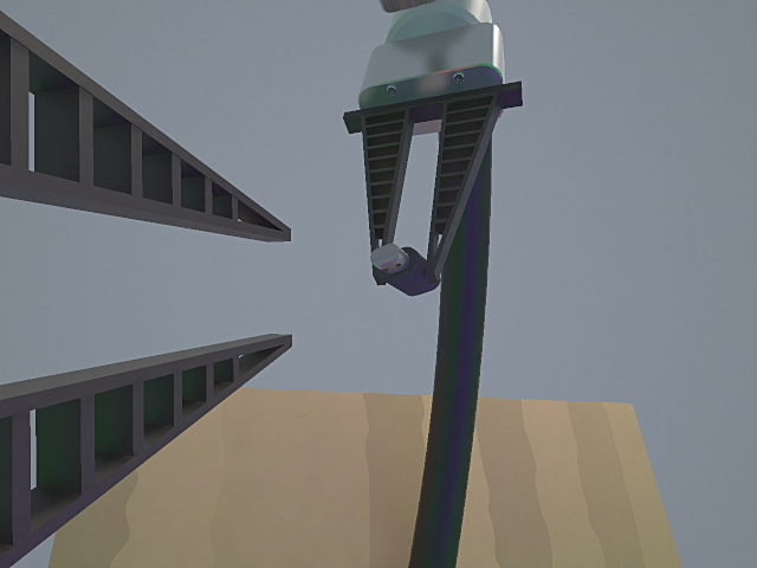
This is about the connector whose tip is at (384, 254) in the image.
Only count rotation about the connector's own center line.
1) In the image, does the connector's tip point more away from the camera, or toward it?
toward
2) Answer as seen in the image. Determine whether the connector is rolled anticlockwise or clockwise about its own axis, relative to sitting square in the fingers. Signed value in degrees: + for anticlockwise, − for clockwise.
16
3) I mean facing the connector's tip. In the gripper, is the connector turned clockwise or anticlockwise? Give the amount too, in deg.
16 deg anticlockwise
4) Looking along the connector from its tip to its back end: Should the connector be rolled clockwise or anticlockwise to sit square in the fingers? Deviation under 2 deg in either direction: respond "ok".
clockwise
